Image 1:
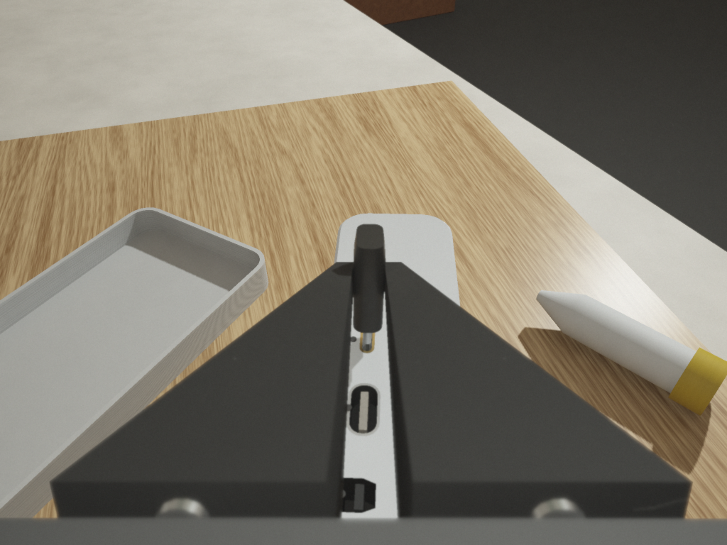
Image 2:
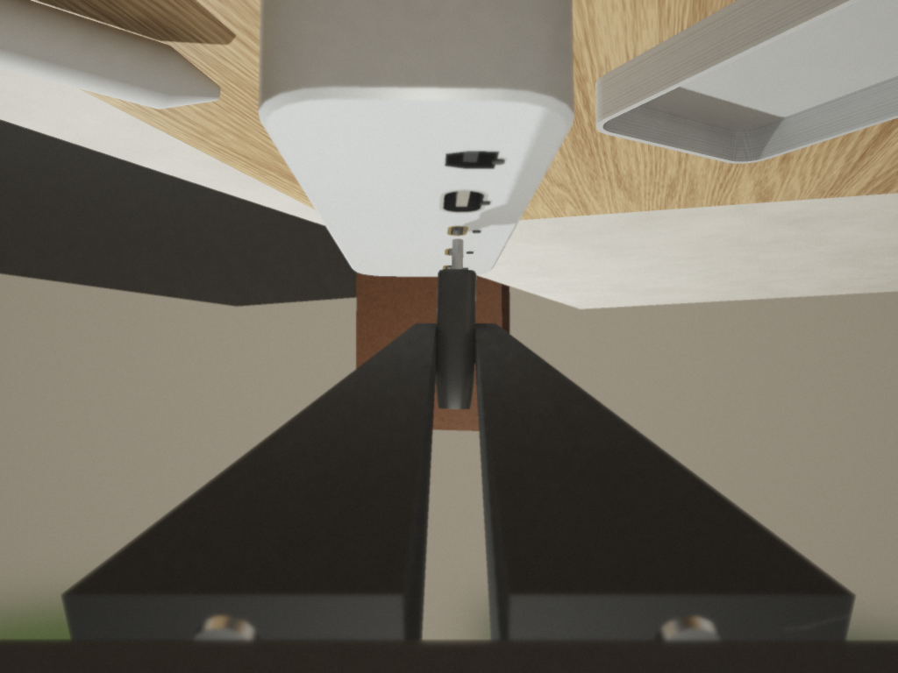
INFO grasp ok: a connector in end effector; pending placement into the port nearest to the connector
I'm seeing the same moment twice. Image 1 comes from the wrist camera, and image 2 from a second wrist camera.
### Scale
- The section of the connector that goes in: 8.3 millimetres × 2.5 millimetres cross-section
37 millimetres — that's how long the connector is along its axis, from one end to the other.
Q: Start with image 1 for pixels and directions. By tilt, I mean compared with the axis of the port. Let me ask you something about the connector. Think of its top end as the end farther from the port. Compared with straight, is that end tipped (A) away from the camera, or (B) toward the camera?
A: A

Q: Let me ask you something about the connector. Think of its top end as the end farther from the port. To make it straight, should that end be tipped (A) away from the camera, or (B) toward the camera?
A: B

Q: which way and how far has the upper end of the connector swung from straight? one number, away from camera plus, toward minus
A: +1.7°
